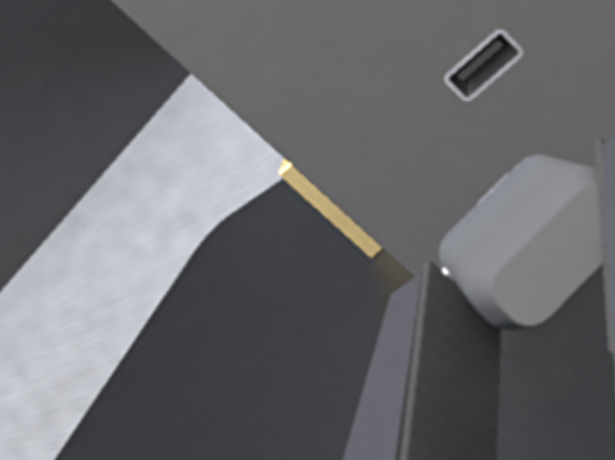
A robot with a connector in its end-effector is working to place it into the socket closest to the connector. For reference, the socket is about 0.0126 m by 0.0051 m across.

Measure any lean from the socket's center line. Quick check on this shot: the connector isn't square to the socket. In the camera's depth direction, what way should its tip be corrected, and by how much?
Toward the camera, 20°
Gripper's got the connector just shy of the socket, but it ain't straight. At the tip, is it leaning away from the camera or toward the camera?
Away
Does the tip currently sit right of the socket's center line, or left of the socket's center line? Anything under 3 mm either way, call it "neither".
neither
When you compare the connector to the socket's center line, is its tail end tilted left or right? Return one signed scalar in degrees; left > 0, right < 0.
-8
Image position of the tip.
(492, 212)
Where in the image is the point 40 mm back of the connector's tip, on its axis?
(550, 249)
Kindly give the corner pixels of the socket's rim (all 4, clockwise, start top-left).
(447, 78), (500, 31), (520, 52), (467, 98)
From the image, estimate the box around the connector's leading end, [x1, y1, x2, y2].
[447, 168, 536, 256]
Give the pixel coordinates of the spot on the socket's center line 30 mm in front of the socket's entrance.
(488, 130)
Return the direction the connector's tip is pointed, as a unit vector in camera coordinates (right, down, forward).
[-0.19, -0.04, 0.98]
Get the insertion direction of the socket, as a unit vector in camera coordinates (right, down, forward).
[-0.07, -0.40, 0.91]
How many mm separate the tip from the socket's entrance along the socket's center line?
58.7 mm
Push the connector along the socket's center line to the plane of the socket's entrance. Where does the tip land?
(482, 64)
